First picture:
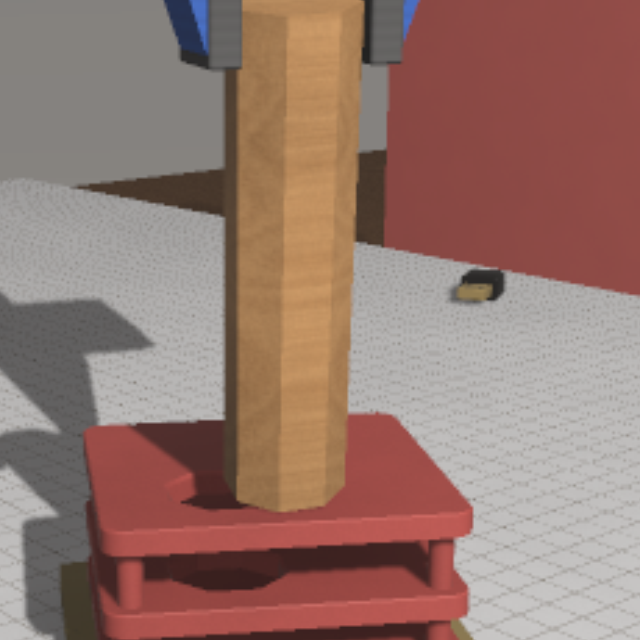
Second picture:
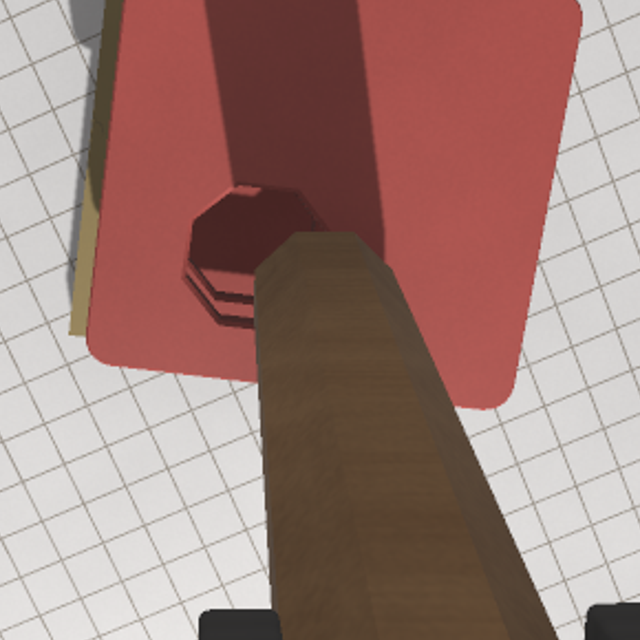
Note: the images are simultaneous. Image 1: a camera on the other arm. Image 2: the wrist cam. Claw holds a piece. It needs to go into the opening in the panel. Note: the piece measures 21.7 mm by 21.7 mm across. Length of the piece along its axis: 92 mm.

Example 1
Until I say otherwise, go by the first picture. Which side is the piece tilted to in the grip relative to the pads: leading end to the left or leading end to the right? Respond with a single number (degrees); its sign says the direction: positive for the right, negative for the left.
3
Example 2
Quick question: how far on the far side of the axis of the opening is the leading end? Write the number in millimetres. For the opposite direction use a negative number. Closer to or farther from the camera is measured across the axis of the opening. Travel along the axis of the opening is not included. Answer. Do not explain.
-2.7
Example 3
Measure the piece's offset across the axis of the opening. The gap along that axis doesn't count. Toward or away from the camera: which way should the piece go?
Away from the camera
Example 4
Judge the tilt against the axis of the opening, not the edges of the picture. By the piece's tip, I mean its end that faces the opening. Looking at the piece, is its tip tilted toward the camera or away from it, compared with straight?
away
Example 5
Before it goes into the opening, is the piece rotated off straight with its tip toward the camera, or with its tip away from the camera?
It's rotated with its tip away from the camera.
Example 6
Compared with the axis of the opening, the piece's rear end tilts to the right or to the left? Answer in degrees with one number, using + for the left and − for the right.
0
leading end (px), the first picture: [284, 482]
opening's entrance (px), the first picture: [226, 488]
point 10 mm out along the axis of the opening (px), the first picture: [226, 440]
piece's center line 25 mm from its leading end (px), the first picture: [286, 366]
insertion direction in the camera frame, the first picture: [0.01, 0.95, 0.32]
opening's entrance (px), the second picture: [258, 257]
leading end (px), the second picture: [322, 295]
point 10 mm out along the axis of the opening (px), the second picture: [263, 270]
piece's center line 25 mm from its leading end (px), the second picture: [340, 371]
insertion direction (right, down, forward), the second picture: [-0.01, -0.15, 0.99]
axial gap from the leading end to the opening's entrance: 2.3 mm
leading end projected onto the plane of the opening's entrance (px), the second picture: [320, 292]
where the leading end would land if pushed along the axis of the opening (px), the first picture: [284, 493]
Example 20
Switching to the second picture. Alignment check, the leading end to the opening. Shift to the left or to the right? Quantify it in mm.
10.1 mm left
